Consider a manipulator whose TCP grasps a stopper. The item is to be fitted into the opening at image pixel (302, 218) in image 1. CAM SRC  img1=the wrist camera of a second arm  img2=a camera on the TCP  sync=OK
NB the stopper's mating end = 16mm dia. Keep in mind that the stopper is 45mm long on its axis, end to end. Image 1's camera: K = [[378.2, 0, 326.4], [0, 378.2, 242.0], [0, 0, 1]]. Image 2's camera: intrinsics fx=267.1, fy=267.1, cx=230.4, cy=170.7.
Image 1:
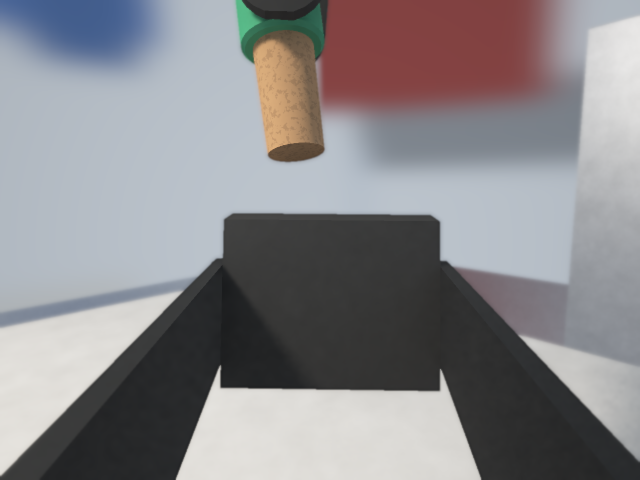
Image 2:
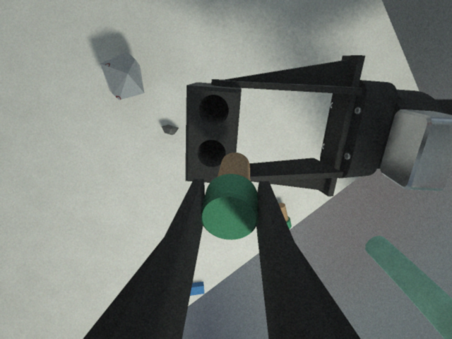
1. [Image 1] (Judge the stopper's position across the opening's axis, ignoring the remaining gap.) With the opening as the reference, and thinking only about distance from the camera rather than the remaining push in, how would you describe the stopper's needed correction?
Further from the camera
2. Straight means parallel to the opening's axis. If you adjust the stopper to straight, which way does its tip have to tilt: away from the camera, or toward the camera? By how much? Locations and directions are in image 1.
Away from the camera, 3 degrees
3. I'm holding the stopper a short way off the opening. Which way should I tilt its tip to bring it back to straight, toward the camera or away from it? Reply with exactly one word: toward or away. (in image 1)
away
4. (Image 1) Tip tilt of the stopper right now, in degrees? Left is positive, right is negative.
-8°
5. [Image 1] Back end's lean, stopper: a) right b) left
b
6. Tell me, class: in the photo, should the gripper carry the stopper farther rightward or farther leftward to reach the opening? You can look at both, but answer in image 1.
It should carry it farther rightward.
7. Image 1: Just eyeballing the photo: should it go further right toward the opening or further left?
It should go further right.
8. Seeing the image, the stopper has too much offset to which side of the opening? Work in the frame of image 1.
The left
